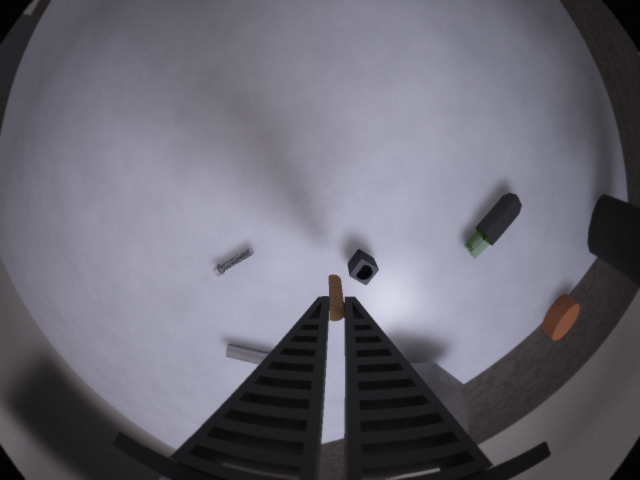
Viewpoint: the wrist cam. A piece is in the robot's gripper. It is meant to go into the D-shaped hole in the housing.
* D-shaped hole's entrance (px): (364, 272)
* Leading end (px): (333, 281)
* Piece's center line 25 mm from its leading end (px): (334, 309)
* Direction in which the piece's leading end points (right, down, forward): [0.03, -0.37, 0.93]
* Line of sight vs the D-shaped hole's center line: 30°
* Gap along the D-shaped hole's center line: 8 mm
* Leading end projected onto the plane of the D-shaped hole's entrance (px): (333, 274)

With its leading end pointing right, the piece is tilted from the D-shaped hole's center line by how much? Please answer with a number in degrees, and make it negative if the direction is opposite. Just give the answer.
-1

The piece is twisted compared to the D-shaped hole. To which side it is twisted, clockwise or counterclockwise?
Counterclockwise
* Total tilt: 1°
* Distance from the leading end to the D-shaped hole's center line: 18 mm
